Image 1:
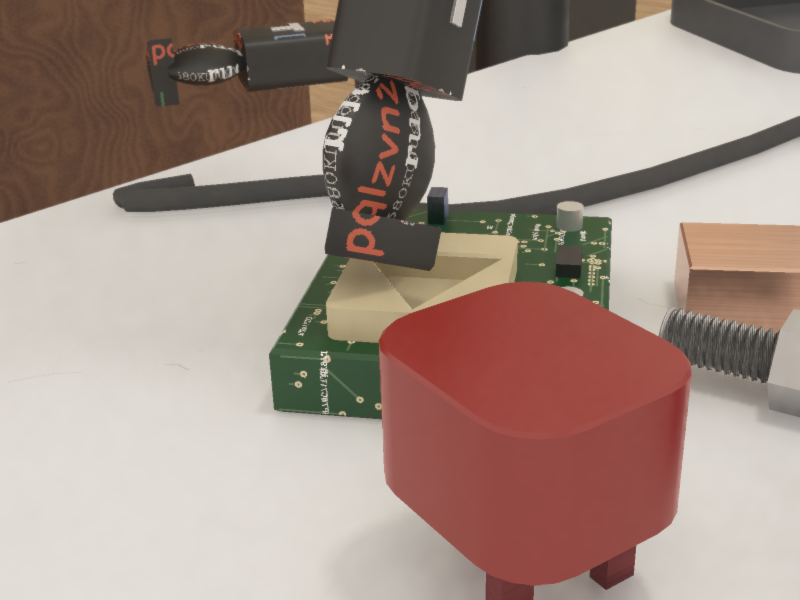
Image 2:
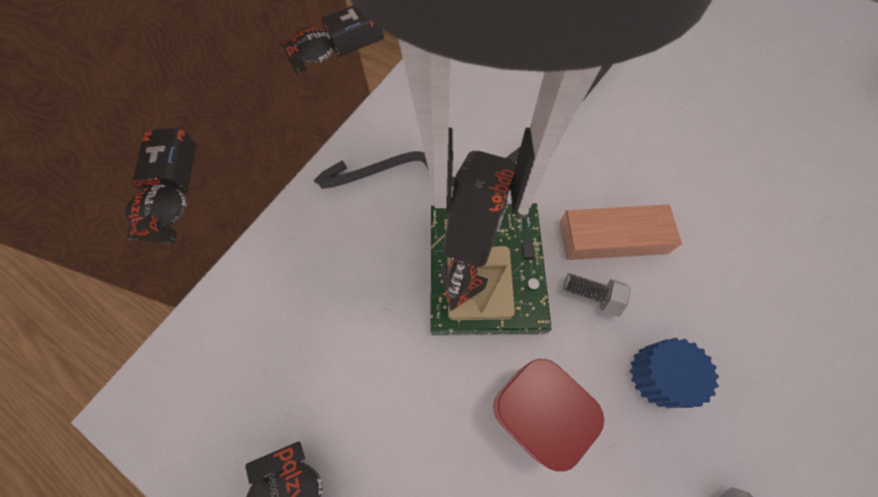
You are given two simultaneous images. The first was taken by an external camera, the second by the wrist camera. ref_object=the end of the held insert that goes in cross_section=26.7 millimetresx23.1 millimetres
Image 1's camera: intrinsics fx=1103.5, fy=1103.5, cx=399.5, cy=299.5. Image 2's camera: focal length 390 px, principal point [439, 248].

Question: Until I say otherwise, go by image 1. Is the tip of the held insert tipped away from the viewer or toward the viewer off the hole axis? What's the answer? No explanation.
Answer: toward

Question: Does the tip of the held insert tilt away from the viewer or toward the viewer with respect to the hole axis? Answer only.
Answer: toward

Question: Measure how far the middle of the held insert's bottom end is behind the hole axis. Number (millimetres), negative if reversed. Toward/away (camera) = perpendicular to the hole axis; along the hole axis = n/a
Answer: -5.5

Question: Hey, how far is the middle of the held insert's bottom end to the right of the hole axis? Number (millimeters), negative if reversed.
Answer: -13.9

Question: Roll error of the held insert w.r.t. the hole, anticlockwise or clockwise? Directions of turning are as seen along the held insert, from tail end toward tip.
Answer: clockwise

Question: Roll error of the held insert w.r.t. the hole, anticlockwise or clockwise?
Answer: clockwise

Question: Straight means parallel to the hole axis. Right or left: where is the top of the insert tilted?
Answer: right

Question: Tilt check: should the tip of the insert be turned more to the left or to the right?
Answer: right
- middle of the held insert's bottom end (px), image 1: [362, 257]
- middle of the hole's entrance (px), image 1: [426, 269]
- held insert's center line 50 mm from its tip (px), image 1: [407, 23]
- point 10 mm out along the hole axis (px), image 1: [426, 227]
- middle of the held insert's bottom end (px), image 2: [458, 291]
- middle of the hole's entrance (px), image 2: [479, 280]
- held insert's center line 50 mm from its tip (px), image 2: [474, 222]
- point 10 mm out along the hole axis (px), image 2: [481, 275]
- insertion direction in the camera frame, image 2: [0.03, 0.38, 0.92]
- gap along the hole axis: 5.8 mm
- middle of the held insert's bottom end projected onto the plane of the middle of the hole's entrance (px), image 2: [458, 294]
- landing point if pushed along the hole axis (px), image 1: [363, 282]

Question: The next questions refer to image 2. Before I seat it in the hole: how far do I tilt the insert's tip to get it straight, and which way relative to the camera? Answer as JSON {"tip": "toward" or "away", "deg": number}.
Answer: {"tip": "away", "deg": 25}

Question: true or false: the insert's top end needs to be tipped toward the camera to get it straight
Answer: true

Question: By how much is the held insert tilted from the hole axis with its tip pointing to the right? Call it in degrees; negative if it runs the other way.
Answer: -5
